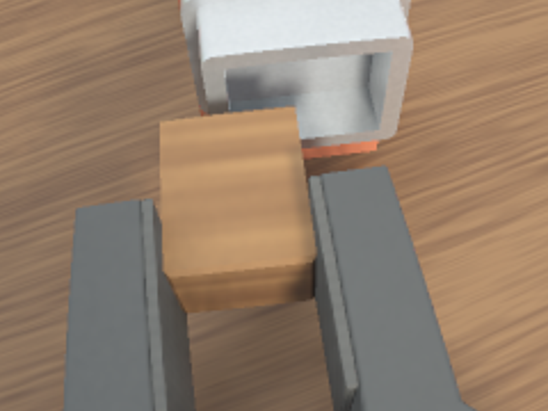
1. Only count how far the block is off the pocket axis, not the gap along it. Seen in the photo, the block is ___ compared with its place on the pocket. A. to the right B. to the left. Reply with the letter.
B
